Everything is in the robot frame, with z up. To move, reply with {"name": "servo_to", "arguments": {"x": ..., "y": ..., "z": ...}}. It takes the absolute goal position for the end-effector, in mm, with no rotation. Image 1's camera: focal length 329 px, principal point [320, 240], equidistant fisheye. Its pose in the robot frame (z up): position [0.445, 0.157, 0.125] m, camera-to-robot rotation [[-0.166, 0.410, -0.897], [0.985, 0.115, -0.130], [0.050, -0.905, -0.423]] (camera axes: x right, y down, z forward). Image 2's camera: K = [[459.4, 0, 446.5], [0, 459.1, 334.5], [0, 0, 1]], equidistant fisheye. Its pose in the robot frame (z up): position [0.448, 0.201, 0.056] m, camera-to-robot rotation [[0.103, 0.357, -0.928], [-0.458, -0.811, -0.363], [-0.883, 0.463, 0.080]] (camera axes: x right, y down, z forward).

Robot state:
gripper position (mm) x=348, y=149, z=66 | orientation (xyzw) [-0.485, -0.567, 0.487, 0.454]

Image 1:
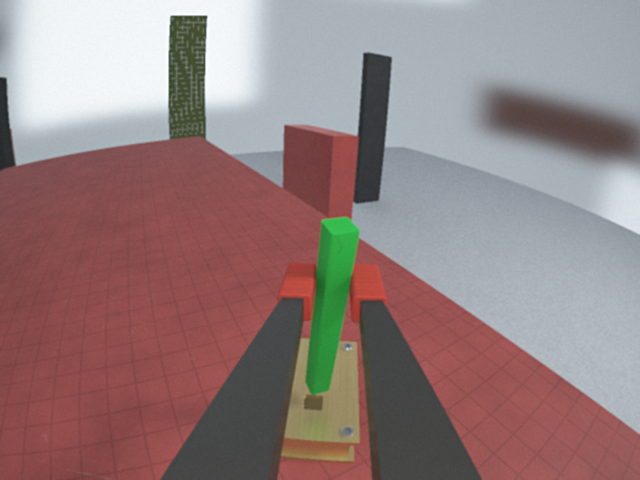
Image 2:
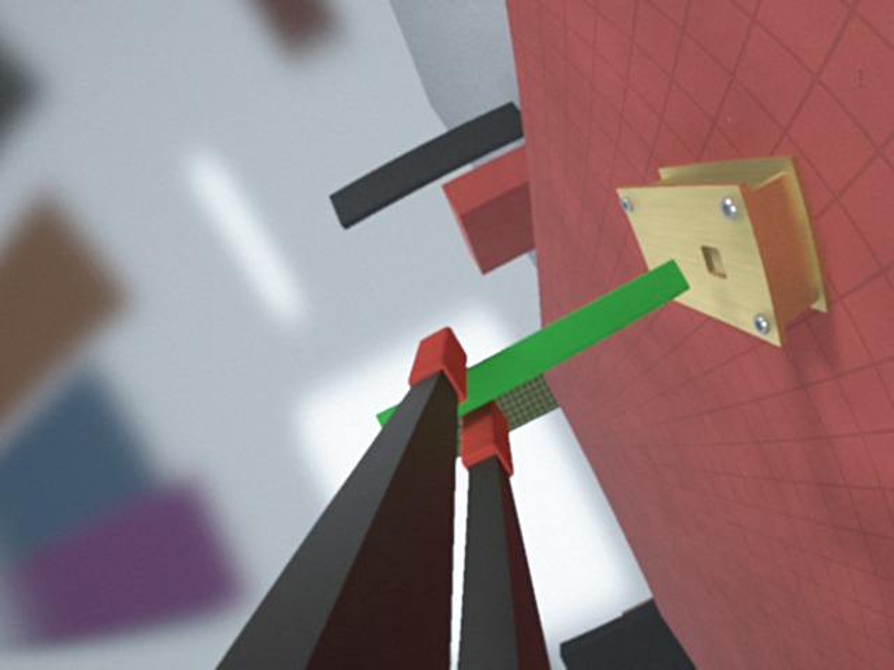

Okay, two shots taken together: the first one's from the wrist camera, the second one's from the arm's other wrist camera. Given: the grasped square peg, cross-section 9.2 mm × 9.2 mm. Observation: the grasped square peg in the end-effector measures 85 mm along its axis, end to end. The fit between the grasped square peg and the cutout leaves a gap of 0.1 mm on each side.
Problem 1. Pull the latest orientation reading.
[-0.485, -0.567, 0.487, 0.454]
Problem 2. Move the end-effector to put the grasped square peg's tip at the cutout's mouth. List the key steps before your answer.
Now at x=348, y=149, z=66
Move by x=1, y=-1, z=-13
x: 348 + 1 = 349
y: 149 - 1 = 148
z: 66 - 13 = 53
=> {"name": "servo_to", "arguments": {"x": 349, "y": 148, "z": 53}}
